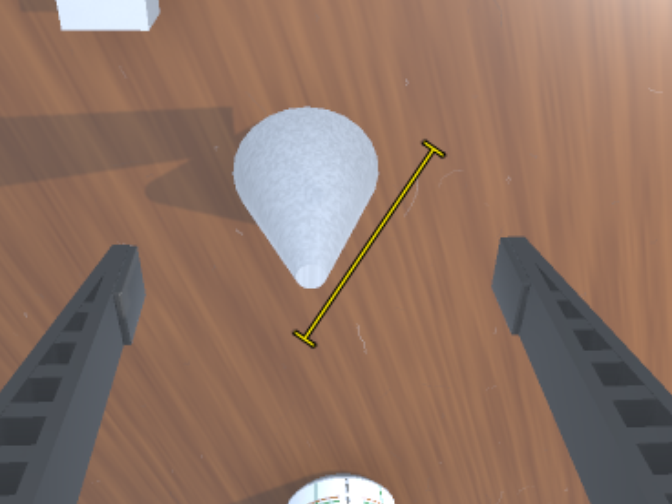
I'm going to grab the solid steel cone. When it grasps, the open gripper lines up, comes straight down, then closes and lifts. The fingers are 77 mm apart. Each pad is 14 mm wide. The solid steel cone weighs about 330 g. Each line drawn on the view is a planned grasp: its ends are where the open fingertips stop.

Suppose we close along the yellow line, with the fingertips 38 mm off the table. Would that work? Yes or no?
No
